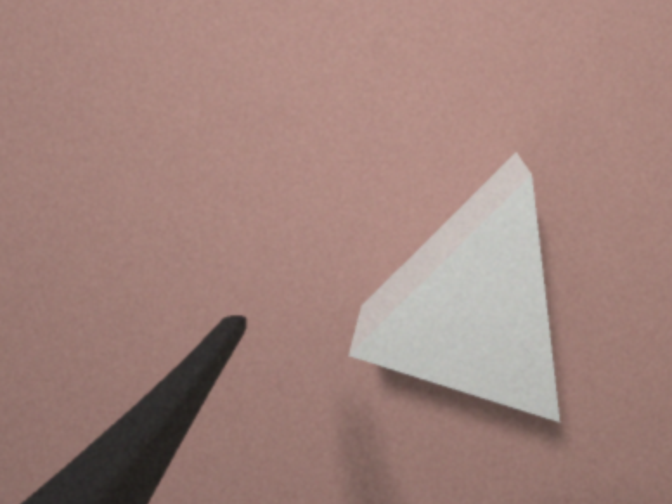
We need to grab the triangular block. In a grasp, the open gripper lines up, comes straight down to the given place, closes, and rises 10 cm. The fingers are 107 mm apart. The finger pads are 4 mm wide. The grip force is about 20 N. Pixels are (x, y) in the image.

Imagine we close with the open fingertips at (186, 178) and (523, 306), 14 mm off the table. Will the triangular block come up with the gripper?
No
